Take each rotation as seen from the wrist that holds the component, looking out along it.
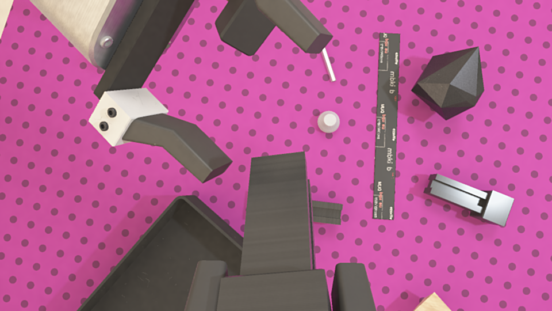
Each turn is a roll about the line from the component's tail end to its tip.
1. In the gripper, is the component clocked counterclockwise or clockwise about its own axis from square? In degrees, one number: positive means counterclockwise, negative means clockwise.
+10
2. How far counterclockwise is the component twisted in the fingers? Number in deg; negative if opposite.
+10
